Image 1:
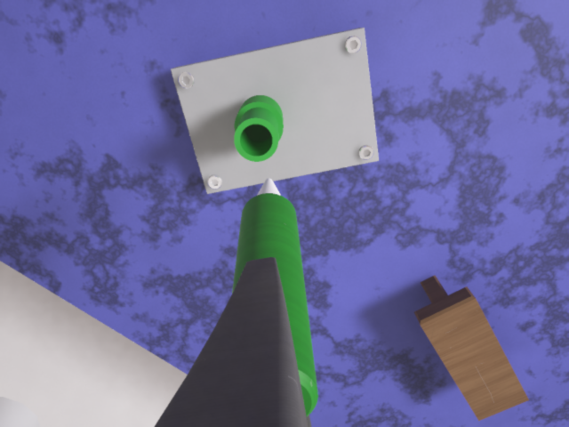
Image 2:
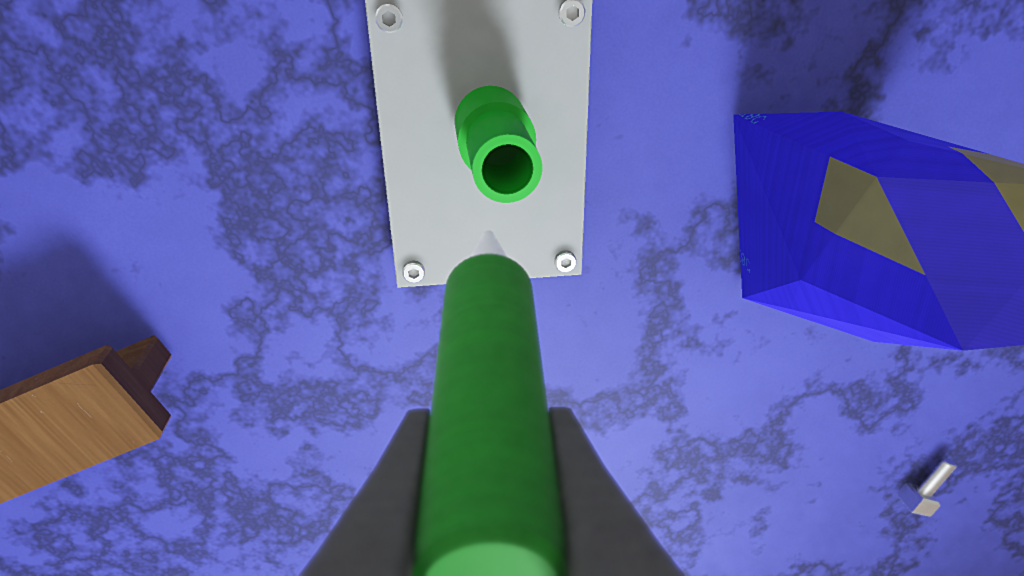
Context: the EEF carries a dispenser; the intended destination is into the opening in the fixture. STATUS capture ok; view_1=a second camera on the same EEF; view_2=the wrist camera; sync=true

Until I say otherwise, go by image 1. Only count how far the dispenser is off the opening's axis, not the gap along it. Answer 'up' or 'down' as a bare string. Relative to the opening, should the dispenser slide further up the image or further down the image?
up
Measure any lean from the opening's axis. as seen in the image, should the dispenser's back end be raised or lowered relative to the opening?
it should be raised.
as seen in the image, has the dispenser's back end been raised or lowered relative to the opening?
it's been lowered.
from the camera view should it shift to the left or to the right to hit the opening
to the left
